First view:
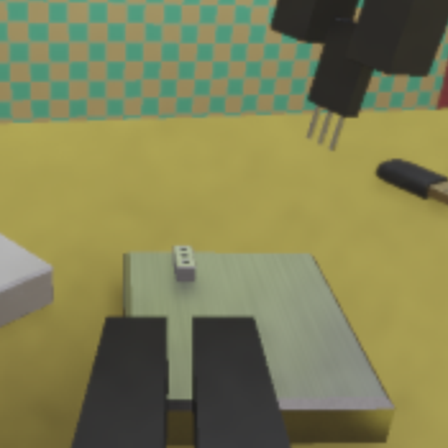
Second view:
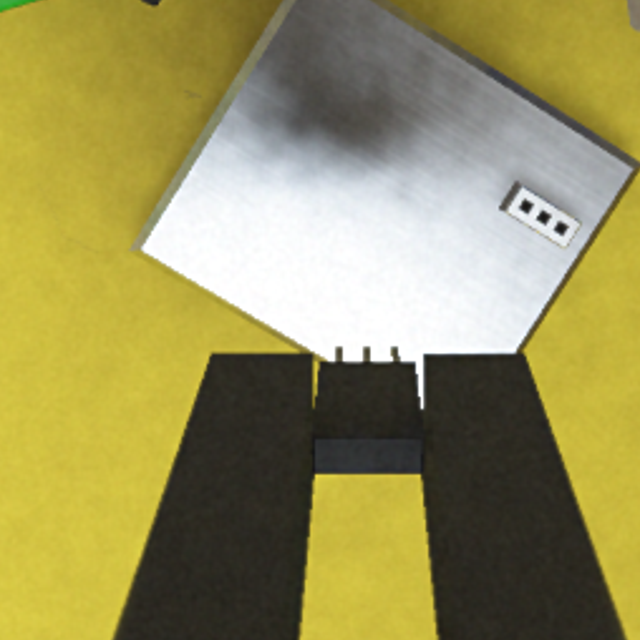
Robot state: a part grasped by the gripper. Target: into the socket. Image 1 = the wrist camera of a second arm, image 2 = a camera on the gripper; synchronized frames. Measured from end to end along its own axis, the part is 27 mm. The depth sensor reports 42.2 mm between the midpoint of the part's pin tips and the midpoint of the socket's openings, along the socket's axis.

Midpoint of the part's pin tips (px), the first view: (320, 144)
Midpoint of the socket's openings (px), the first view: (184, 255)
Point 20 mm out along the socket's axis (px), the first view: (189, 190)
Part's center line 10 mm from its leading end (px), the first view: (333, 102)
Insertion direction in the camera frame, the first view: [-0.06, 0.89, 0.44]
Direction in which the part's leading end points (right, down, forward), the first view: [-0.22, 0.89, 0.41]
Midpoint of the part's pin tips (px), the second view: (367, 350)
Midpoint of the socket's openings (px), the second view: (543, 217)
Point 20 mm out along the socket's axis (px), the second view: (575, 236)
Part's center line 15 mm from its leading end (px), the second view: (367, 402)
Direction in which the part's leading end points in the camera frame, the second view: [0.00, -0.25, 0.97]
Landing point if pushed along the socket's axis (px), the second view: (348, 283)
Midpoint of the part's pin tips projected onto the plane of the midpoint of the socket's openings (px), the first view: (294, 299)

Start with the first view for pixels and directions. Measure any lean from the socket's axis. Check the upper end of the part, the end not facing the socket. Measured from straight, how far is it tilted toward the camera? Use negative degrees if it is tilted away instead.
-3°

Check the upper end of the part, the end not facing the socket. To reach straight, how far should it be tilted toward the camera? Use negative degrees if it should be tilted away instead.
3°

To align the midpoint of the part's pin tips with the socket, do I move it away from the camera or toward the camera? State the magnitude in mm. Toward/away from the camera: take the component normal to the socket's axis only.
15.5 mm away

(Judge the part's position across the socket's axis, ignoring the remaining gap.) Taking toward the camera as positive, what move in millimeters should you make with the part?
-15.5 mm

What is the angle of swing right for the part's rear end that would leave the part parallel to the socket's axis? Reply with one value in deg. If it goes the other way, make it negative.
-8

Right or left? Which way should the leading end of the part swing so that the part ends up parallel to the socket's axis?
Right

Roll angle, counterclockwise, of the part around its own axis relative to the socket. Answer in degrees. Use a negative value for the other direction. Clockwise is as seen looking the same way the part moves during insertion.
+32

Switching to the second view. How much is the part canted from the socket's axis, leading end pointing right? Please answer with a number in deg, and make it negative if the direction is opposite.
+4

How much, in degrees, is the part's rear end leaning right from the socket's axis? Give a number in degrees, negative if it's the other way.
-4
